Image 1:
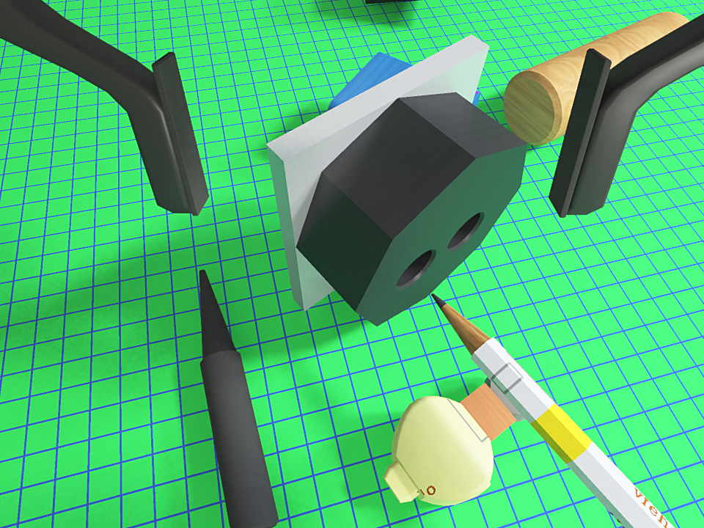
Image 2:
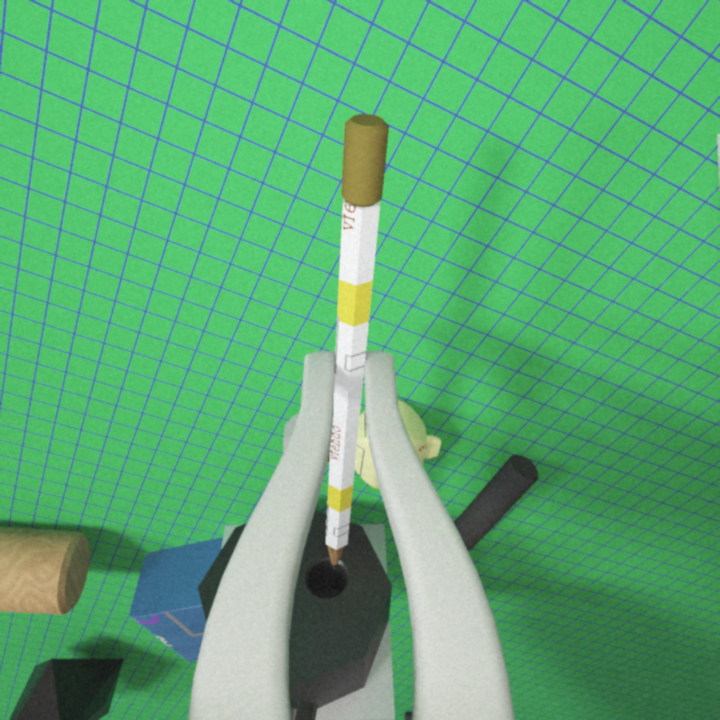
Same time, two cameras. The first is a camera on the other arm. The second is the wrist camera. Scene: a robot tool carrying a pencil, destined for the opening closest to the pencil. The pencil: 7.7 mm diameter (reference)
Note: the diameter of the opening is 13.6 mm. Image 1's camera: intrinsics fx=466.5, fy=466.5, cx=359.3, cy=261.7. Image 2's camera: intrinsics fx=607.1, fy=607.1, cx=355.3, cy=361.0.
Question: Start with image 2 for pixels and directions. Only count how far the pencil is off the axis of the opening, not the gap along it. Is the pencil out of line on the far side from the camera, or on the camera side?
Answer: On the camera side, 1.9 mm.
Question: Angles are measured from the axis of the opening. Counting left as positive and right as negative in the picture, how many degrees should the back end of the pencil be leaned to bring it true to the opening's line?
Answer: 3.4°
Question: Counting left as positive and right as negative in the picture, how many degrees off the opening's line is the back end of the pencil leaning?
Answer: -3.4°
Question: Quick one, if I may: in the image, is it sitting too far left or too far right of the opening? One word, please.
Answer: right
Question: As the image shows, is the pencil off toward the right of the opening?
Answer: Yes
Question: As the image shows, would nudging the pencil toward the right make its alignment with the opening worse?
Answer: Yes
